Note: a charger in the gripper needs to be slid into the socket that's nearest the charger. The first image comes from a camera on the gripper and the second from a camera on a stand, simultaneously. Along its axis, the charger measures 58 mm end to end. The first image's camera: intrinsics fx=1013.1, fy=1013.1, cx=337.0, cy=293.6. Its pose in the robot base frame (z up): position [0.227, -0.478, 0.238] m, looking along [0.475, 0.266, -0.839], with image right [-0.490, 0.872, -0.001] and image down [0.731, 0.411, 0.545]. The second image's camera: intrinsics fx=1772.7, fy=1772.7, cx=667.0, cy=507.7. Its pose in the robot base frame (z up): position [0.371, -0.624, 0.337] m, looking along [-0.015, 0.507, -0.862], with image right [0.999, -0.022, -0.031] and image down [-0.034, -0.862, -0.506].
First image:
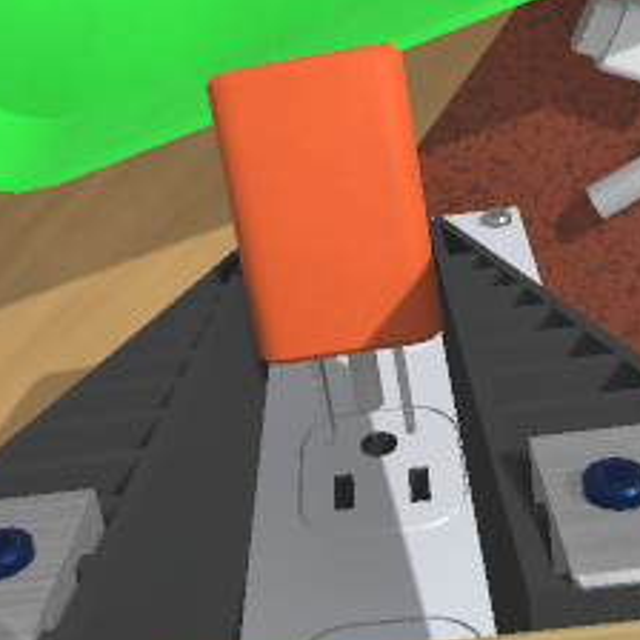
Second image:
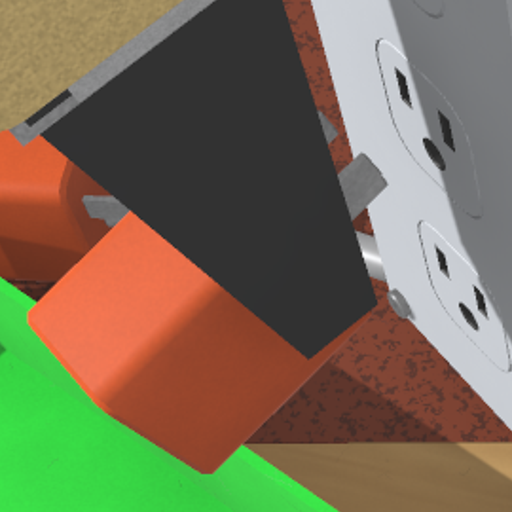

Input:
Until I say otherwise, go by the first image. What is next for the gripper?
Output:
Tilt the charger's tail end 19° toward the camera, pivoting on its tip. Move the charger 2.9 mm away from the camera. Then slide it straight in.
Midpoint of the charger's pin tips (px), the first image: [370, 420]
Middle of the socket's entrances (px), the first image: [380, 466]
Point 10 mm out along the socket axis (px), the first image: [373, 422]
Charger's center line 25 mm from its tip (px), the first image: [344, 271]
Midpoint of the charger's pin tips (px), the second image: [364, 157]
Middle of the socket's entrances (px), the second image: [429, 130]
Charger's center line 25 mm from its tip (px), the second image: [258, 261]
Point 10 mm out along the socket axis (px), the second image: [381, 159]
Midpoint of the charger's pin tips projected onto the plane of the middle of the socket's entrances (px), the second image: [427, 119]
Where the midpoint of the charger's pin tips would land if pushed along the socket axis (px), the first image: [380, 478]
